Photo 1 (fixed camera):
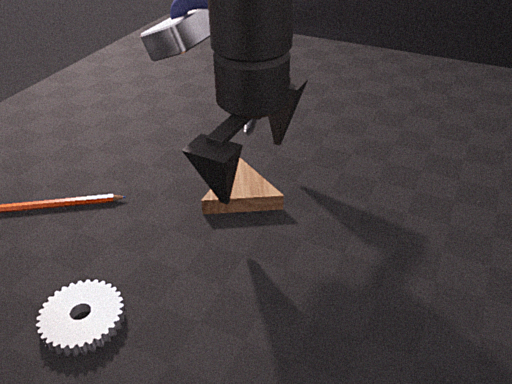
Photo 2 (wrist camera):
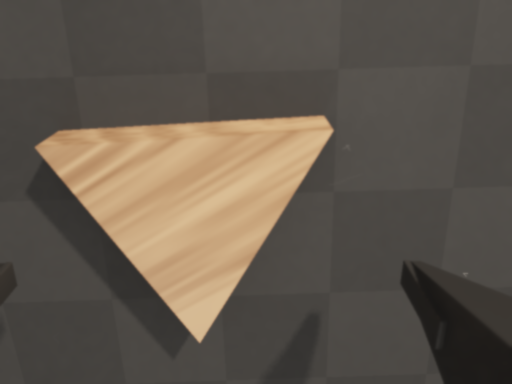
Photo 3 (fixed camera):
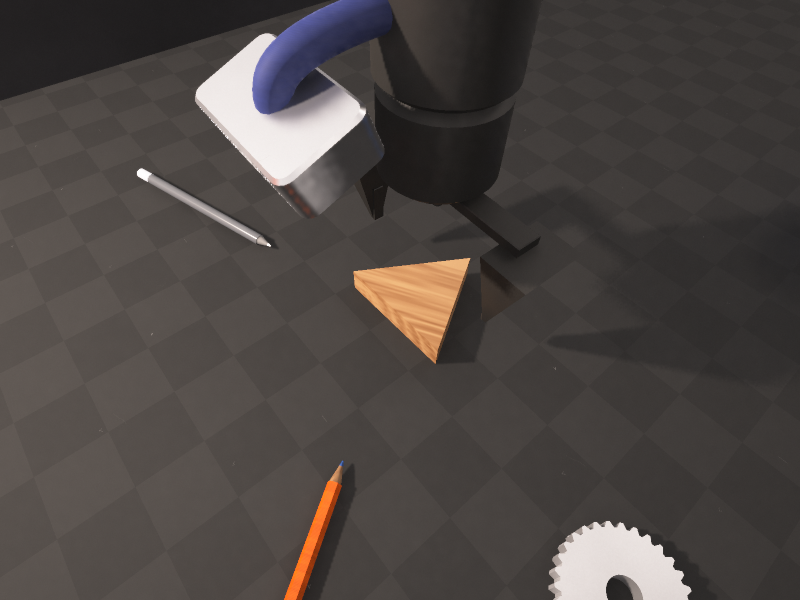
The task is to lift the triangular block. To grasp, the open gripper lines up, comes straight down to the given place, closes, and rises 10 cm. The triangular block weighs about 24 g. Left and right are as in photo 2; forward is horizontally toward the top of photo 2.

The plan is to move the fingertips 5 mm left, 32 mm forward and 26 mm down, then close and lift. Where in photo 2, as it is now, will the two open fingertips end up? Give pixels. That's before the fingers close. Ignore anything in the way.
(16, 126) and (367, 125)

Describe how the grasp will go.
It's held firmly, and lifts cleanly.
